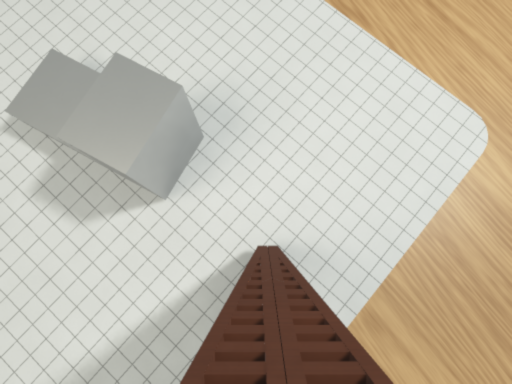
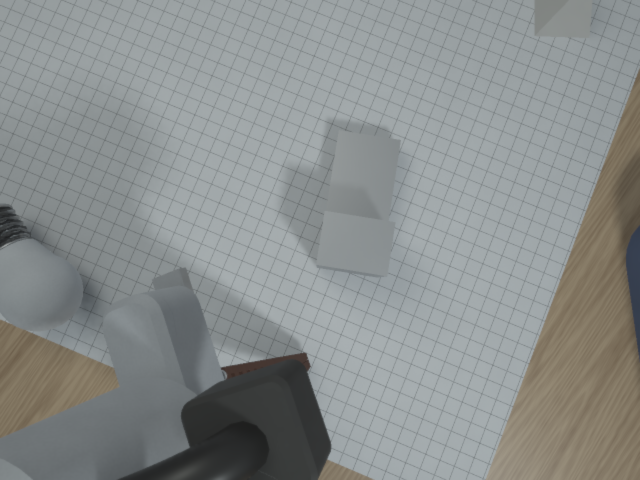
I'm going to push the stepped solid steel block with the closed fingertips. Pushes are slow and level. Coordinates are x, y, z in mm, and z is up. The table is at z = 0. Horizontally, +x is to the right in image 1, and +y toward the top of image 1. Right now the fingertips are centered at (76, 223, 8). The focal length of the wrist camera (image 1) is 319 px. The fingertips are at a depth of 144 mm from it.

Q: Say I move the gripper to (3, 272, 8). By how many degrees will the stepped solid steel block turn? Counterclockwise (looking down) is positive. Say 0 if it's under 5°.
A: -19
